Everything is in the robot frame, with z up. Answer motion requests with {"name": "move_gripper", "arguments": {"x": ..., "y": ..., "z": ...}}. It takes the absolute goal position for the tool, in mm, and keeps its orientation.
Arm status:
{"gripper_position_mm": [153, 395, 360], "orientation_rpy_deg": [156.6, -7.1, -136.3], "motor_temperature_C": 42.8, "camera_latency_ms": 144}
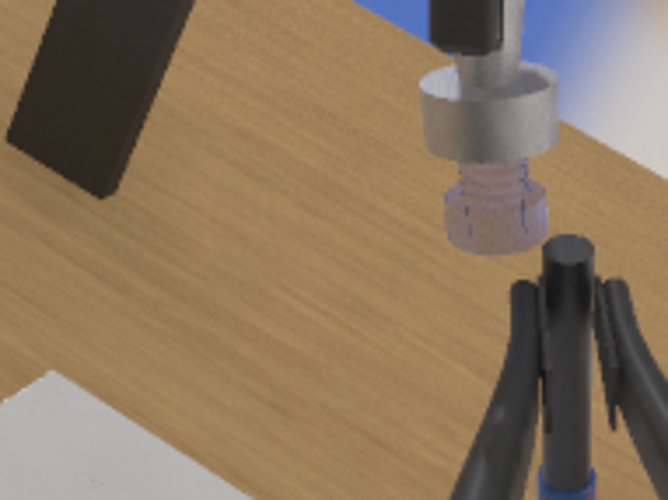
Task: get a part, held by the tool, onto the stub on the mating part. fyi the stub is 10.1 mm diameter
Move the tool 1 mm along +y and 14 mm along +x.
{"name": "move_gripper", "arguments": {"x": 167, "y": 396, "z": 360}}
